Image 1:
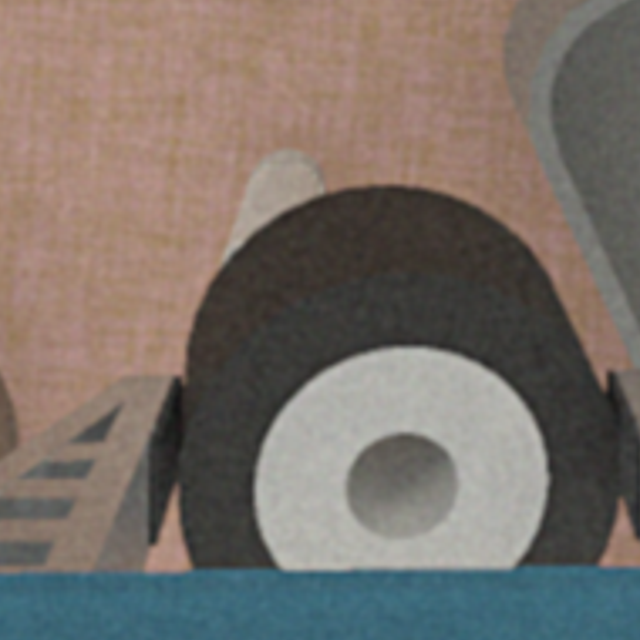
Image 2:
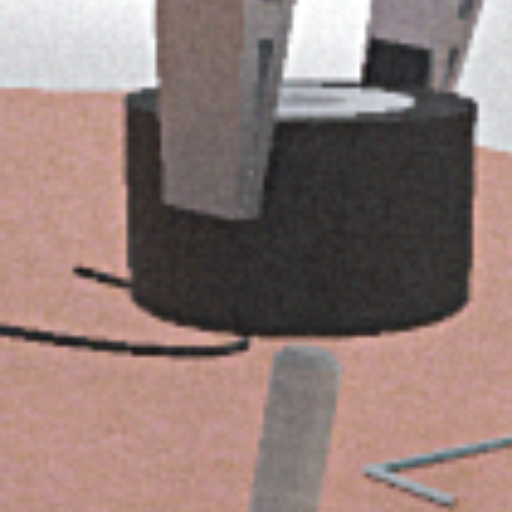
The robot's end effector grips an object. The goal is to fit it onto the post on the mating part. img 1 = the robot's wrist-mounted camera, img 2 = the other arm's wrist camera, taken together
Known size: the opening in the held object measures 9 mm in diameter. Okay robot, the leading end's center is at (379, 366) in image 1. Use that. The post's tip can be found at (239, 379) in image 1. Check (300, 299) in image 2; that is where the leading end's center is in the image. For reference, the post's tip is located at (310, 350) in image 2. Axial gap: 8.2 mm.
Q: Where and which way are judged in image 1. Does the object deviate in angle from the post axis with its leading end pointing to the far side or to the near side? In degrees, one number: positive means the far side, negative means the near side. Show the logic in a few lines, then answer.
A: If it were straight, the object would be seen about 19° from end-on
It's seen about 27° from end-on
Its tail end leans 27 - 19 = 8° to the far side, so its leading end points to the near side
=> -8

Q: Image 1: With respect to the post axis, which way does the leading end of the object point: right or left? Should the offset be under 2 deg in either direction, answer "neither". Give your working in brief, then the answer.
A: Leading end at (379, 366)
20 mm back along its center line: (401, 483)
If it were straight, that would be at (378, 451)
The difference has a component of 27.5 px right
At about 12.69 px/mm, that's 27.5 / 12.69 = 2.2 mm
Its tail end leans asin(2.2 / 20) = 6° that way, so its leading end points left
=> left

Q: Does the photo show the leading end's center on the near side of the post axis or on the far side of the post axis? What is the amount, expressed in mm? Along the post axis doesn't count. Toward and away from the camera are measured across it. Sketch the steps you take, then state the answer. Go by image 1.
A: Image 1: leading end at (379, 366), post at (239, 379)
Image 2: leading end at (300, 299), post at (310, 350)
Let g be the gap along the axis, d the offset away from image 1's camera, and s the offset to the right in image 1
s ≈ 12.7 mm
In image 1 it looks -4.0 mm out along the axis: 0.33 g + 0.94 d - 0.11 s = -4.0
In image 2 it looks 5.0 mm out along the axis: 0.98 g + 0.12 d - 0.19 s = 5.0
Solving: g = 8.3 mm, d = -5.7 mm
=> 5.7 mm to the near side

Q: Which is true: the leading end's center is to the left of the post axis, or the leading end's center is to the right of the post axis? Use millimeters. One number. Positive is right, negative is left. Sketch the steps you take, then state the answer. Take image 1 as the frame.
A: Leading end at (379, 366), post at (239, 379)
Gap along the axis ≈ 8.2 mm
Pushed straight on, it lands at (379, 337)
Its miss has a component of 132.7 px right
Scale that way ≈ 10.44 px/mm
Offset = 132.7 / 10.44 = 12.7 mm
=> 12.7
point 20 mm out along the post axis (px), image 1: (219, 460)
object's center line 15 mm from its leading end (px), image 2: (300, 154)
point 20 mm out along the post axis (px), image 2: (339, 173)
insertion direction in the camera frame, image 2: [-0.18, 0.94, 0.30]
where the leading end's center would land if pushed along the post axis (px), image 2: (288, 375)

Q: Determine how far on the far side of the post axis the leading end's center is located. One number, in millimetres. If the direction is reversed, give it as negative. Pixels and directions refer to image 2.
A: -13.8

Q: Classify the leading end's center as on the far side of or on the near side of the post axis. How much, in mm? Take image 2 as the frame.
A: 13.8 mm to the near side

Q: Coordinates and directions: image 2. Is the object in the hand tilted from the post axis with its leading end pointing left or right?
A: right

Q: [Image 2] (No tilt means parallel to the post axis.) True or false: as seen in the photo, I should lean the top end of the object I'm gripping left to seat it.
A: False

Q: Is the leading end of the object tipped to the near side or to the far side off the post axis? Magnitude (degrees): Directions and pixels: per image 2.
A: 2 deg to the far side

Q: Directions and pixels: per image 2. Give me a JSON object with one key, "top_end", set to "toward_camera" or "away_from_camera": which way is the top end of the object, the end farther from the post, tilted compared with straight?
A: {"top_end": "toward_camera"}
